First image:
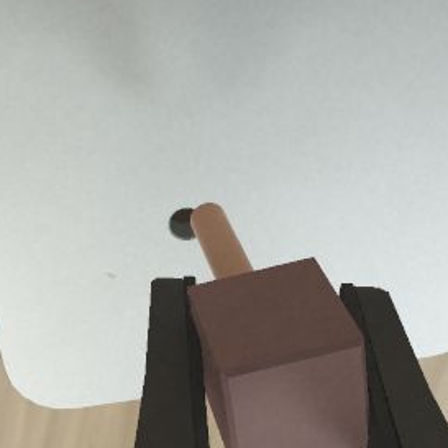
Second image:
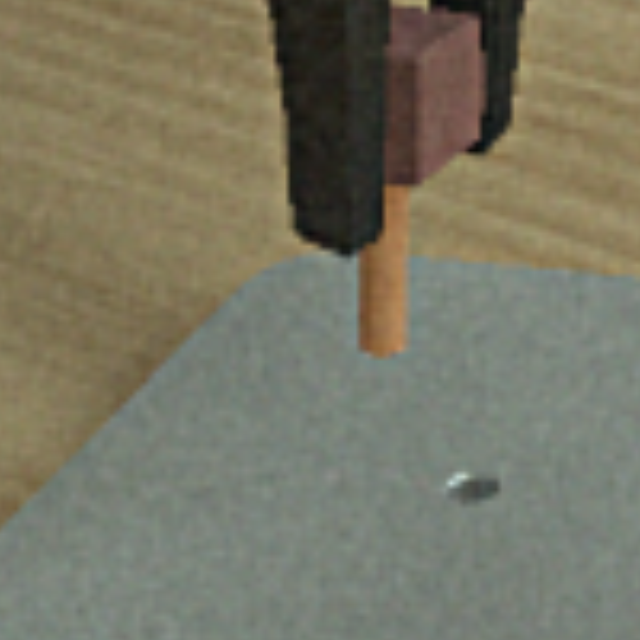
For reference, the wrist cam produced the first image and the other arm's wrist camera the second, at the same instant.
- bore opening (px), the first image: (186, 224)
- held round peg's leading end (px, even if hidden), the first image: (206, 215)
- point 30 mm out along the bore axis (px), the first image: (221, 386)
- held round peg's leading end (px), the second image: (383, 349)
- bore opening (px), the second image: (472, 488)
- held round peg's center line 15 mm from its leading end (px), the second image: (384, 191)
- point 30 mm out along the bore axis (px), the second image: (440, 187)
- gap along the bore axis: 12 mm
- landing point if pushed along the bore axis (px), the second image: (396, 466)
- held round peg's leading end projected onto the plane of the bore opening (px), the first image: (193, 165)
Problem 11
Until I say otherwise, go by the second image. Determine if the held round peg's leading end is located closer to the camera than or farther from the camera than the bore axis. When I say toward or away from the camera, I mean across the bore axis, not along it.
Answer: farther
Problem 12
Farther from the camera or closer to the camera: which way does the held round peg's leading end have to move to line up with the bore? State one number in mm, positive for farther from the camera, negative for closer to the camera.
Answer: -6
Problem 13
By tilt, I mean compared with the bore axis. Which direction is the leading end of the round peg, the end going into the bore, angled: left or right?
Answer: left
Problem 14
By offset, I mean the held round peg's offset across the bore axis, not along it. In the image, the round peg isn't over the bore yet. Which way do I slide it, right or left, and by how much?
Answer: Right, 6 mm
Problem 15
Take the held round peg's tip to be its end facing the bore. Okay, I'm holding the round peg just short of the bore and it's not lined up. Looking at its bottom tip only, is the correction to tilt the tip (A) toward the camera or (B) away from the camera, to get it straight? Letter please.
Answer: B
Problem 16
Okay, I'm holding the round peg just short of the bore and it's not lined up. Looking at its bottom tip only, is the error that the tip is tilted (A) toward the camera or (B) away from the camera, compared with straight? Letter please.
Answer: A
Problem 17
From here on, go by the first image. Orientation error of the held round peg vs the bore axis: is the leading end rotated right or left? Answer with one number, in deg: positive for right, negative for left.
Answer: -7
